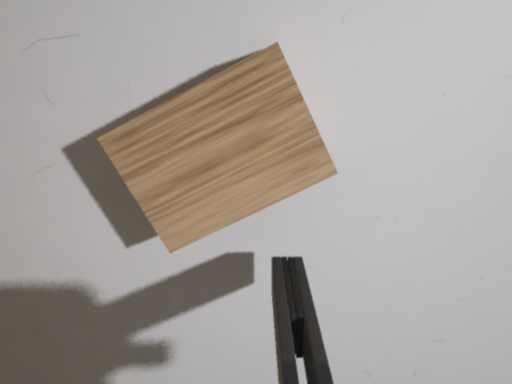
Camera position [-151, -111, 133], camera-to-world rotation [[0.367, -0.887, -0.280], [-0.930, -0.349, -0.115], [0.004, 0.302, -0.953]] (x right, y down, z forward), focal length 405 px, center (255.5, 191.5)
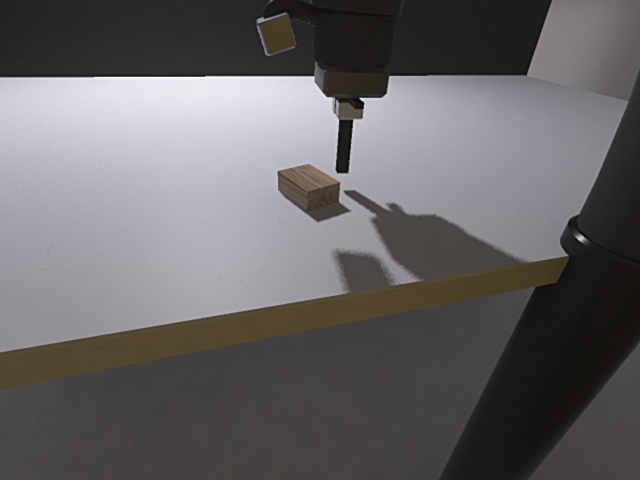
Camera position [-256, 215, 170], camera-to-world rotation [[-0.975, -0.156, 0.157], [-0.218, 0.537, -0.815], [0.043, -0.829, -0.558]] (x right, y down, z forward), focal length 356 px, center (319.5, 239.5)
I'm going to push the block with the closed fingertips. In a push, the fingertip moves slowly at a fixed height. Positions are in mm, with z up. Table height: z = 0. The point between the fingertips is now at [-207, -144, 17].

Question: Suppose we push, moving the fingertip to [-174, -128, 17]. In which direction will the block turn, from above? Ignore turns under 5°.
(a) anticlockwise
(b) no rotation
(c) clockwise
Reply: a

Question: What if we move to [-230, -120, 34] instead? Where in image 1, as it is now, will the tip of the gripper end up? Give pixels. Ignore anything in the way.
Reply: [183, 343]

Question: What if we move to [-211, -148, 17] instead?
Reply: [295, 289]
